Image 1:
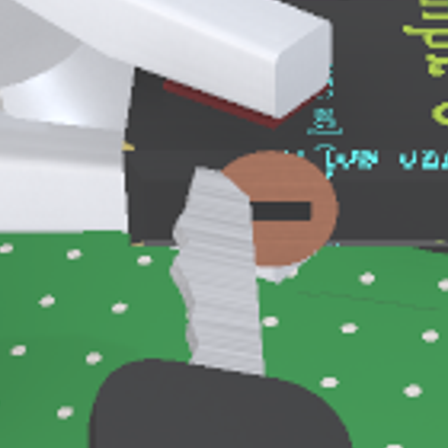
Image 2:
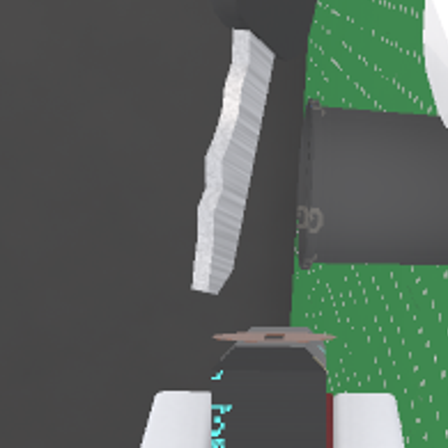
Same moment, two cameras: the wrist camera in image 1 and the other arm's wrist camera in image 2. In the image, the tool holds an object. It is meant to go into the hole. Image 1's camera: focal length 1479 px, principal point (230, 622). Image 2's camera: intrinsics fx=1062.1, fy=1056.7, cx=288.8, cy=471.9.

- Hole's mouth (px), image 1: (271, 211)
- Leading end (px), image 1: (206, 176)
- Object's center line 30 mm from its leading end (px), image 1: (220, 402)
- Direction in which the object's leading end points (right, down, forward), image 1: [-0.05, -0.85, 0.52]
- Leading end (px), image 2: (204, 291)
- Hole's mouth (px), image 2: (274, 337)
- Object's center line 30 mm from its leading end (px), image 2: (258, 13)
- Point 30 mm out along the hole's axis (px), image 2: (274, 67)
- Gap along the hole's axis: 5.4 mm
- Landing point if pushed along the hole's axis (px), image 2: (205, 341)
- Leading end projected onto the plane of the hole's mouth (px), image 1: (208, 148)

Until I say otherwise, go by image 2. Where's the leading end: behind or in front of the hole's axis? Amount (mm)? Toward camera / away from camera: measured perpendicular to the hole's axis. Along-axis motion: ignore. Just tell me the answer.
In front, 6.1 mm

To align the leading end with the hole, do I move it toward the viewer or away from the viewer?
Away

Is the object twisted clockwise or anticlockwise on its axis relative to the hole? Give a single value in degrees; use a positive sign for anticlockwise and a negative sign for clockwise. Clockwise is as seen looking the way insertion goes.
-19

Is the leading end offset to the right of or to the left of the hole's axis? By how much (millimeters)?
Left, 7.9 mm

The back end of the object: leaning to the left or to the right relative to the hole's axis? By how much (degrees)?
Right, 12°

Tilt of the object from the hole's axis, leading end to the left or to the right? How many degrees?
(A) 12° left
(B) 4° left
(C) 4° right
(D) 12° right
A

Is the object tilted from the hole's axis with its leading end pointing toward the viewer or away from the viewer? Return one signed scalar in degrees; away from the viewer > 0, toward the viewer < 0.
-4

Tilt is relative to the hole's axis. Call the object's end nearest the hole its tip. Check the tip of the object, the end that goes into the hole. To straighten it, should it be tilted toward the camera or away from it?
Away from it
